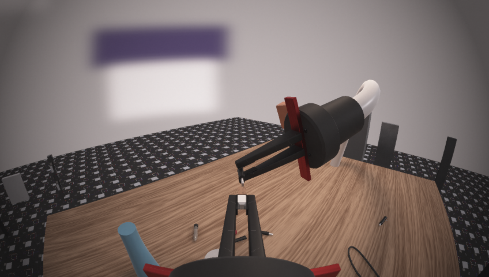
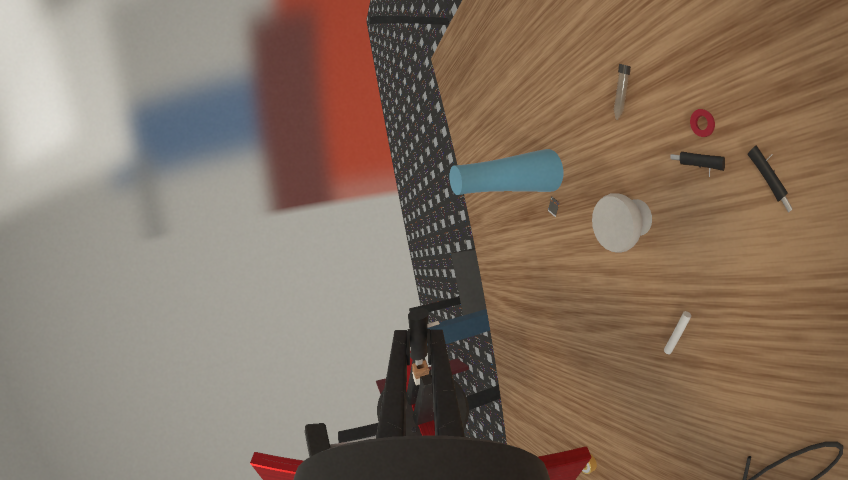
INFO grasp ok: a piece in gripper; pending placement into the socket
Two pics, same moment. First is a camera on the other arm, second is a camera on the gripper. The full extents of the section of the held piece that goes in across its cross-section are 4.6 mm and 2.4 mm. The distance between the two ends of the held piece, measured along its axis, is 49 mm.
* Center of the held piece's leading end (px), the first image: [242, 185]
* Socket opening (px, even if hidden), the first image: [241, 190]
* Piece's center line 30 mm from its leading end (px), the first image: [240, 170]
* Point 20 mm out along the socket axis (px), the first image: [241, 179]
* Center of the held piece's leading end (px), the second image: [419, 363]
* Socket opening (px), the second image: [420, 366]
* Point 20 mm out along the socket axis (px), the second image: [420, 352]
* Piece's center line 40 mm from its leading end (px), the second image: [418, 325]
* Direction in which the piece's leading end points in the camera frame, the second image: [0.01, 0.79, 0.62]
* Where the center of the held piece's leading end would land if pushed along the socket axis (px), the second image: [419, 368]
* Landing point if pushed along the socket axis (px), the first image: [242, 189]
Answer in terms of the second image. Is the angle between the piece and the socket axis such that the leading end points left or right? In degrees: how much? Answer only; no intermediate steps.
0 deg
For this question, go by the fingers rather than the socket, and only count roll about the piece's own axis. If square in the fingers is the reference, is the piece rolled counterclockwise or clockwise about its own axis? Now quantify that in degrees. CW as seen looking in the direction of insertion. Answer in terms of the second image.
Hard to tell from this view: somewhere between 2 deg clockwise and 34 deg counterclockwise. I'd look again from closer, or from another side.
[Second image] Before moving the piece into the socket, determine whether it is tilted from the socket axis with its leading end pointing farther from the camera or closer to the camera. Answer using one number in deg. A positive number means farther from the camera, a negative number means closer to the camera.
-5
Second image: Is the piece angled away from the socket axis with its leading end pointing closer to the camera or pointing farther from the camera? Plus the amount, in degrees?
Closer, 5 deg
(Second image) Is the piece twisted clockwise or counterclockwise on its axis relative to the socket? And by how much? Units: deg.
Unclear from this view: probably between 12 deg clockwise and 24 deg counterclockwise. I'd look again from closer, or from another side.
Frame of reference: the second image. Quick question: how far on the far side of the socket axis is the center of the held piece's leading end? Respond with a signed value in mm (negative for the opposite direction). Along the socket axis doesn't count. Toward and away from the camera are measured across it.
-1
